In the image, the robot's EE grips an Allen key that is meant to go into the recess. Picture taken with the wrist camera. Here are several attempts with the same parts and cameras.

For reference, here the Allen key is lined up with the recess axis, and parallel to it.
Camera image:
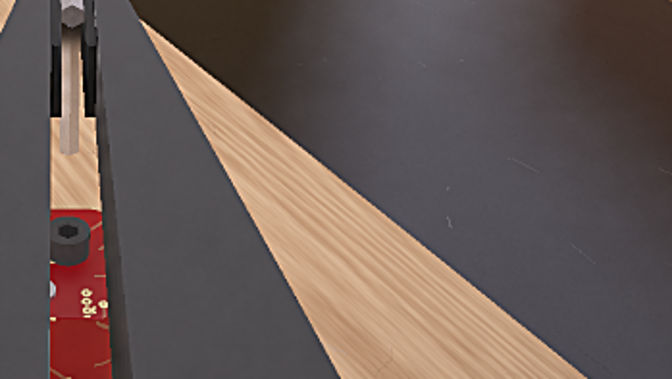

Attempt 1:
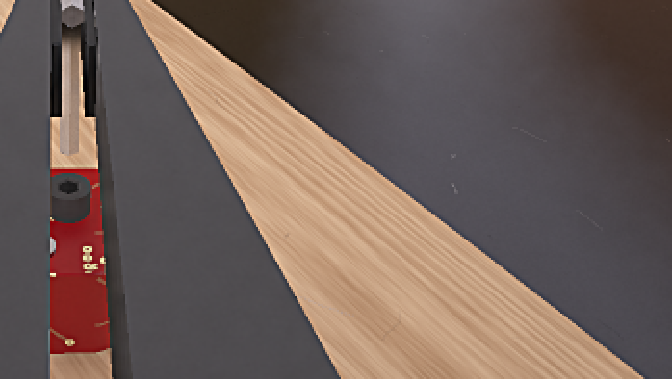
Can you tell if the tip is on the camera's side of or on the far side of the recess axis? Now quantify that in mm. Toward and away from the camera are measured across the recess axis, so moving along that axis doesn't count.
camera's side, 2.2 mm
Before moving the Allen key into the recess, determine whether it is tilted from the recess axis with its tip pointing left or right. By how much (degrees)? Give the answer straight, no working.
0.0 deg
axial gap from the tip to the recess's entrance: 10.3 mm

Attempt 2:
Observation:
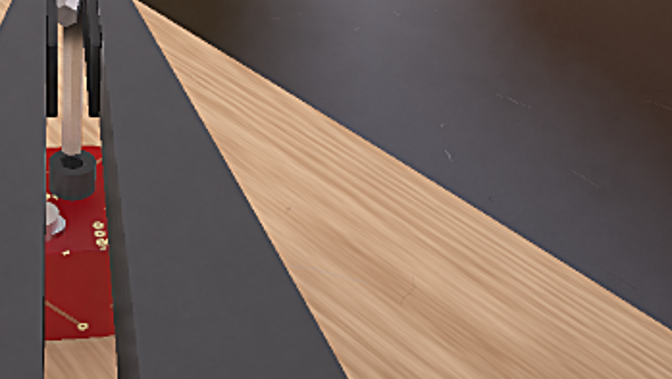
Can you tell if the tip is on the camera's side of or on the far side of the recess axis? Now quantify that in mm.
far side, 1.5 mm
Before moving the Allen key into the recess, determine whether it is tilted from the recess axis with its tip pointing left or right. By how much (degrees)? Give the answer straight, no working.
left, 0.1 deg
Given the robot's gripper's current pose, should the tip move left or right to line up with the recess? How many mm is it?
right, 0.2 mm
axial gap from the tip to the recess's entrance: 1.6 mm

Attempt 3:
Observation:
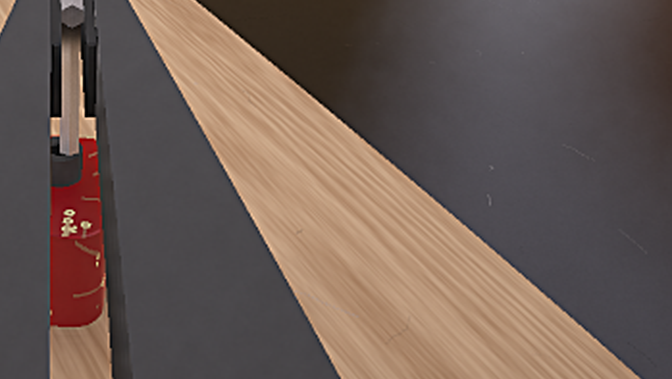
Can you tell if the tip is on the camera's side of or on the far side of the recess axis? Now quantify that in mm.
camera's side, 0.9 mm
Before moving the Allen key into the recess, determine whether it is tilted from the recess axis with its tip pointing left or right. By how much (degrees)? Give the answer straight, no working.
right, 0.4 deg
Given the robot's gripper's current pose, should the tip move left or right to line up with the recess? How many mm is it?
left, 1.9 mm
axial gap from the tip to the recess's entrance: 0.2 mm

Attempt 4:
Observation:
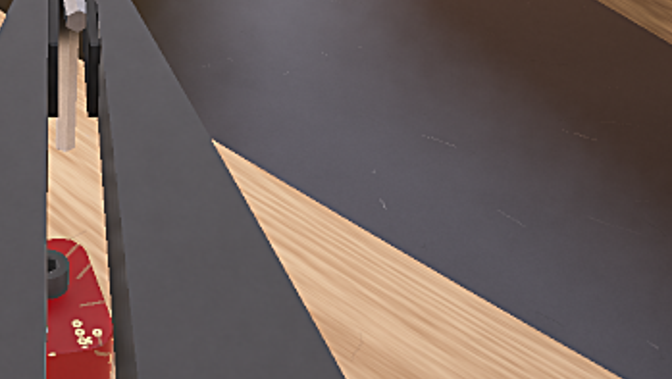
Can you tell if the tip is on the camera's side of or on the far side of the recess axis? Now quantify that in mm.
far side, 5.3 mm
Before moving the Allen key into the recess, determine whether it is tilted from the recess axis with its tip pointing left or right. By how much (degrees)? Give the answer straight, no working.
left, 0.9 deg
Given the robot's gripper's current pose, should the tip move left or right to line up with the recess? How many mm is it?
left, 3.5 mm
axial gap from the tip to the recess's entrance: 25.7 mm

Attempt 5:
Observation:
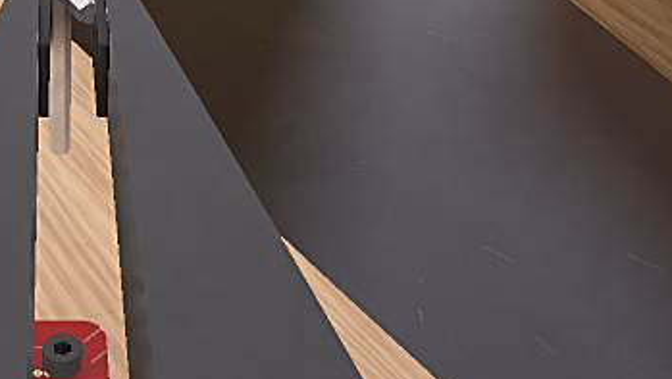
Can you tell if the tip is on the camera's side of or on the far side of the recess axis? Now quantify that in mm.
far side, 3.0 mm
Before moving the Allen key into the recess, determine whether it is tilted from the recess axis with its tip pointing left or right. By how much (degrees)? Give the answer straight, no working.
right, 0.2 deg
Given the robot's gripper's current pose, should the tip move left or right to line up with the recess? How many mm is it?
right, 0.8 mm
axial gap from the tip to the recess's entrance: 52.4 mm

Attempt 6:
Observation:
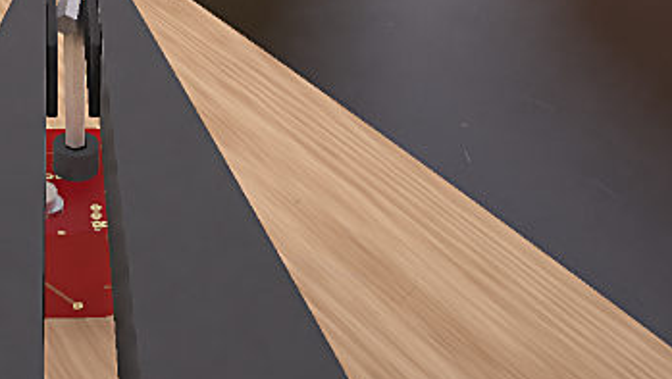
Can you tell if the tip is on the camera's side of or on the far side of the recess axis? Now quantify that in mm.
camera's side, 0.1 mm
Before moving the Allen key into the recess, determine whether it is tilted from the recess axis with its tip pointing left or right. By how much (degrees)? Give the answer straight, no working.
right, 1.3 deg
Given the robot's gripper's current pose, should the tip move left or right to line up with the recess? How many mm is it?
right, 0.1 mm
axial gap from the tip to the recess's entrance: 0.3 mm

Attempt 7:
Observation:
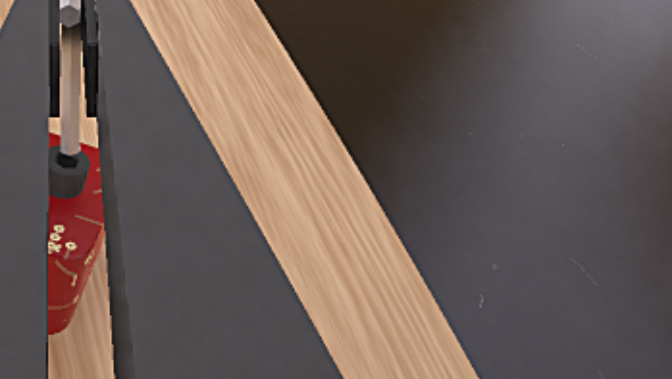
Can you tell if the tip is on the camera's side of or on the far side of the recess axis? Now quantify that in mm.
far side, 1.5 mm
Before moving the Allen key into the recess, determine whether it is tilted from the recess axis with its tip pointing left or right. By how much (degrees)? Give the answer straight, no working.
right, 10.7 deg
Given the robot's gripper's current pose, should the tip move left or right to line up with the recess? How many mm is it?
left, 0.2 mm
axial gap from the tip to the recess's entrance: 1.3 mm
